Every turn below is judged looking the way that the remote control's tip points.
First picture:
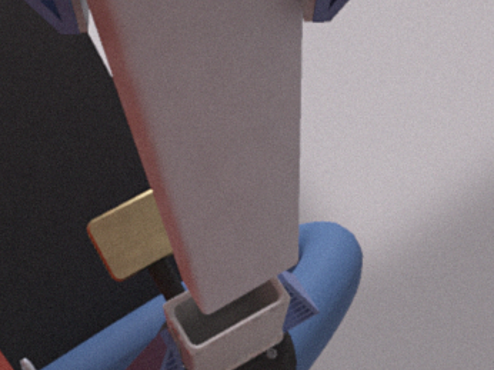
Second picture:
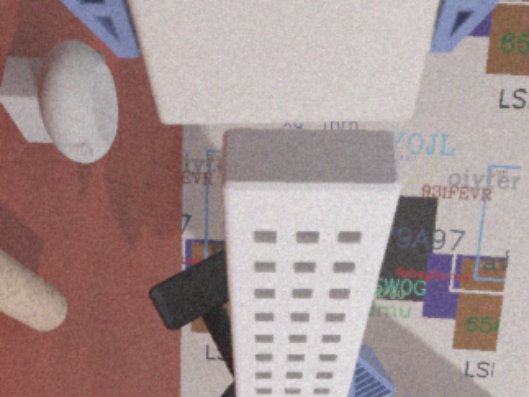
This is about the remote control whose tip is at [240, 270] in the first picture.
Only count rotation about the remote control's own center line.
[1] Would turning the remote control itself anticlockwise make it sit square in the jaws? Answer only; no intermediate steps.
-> No
